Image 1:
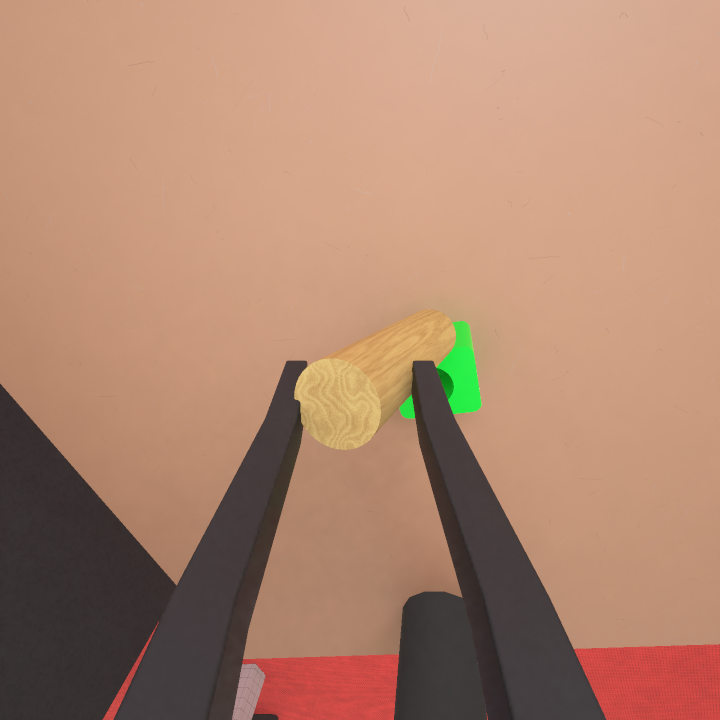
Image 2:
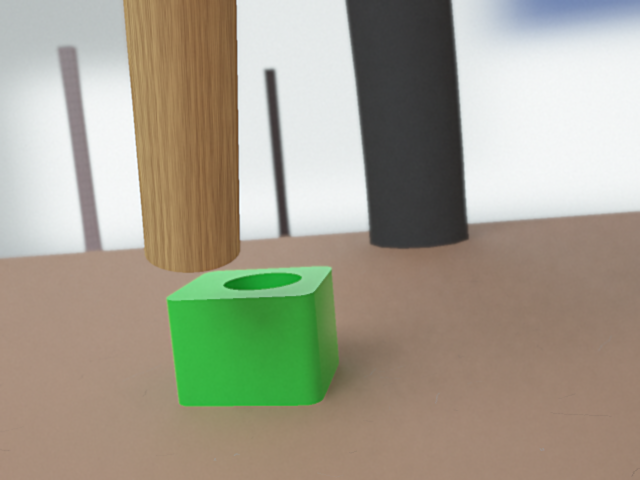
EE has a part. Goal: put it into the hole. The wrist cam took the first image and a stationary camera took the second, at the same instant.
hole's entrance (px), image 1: (430, 386)
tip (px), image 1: (429, 335)
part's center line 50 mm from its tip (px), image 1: (395, 360)
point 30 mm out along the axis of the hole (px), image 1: (429, 420)
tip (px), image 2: (193, 249)
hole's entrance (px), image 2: (262, 281)
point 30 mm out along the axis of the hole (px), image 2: (253, 186)
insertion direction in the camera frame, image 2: [0.08, 0.98, 0.15]
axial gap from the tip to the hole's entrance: 17.5 mm
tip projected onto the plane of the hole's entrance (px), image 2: (200, 314)
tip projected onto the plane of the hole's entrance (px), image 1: (430, 320)
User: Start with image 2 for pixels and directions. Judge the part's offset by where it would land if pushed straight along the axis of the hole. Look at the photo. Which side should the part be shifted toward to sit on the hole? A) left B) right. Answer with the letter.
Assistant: B
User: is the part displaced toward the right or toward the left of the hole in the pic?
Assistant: toward the left
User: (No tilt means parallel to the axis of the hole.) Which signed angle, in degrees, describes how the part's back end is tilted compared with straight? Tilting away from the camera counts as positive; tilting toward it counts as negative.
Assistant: -19°
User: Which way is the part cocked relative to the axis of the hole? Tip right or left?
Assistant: left
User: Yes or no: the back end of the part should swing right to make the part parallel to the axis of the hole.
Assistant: no
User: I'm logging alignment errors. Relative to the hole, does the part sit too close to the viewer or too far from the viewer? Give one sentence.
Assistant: It sits too close to the viewer.
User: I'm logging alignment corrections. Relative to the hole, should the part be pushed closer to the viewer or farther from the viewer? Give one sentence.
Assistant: It should be pushed farther from the viewer.
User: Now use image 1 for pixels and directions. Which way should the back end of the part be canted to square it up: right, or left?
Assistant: It should be canted right.
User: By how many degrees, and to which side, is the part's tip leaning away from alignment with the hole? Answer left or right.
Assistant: 13 degrees, right
